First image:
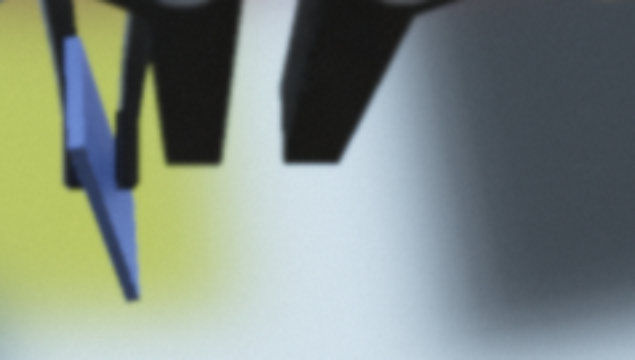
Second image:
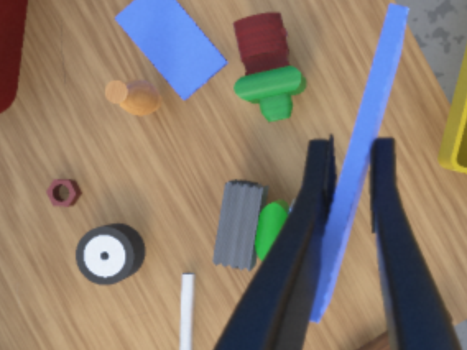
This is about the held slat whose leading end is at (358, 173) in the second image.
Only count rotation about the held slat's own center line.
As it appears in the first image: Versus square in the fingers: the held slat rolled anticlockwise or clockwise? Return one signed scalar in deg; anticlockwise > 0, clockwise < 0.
17.2
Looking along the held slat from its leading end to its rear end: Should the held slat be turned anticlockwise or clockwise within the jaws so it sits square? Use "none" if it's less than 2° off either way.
clockwise
